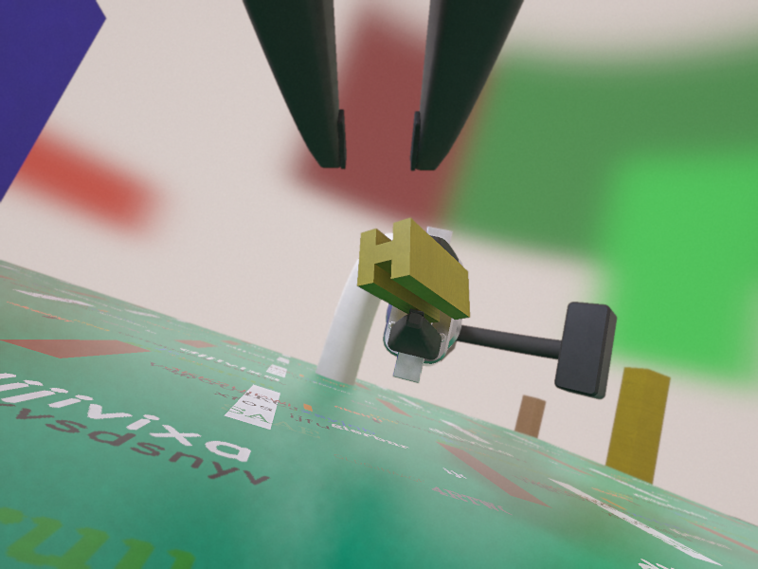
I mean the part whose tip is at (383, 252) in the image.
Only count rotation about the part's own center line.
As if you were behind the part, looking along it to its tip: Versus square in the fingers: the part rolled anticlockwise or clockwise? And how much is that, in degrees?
clockwise, 15 degrees
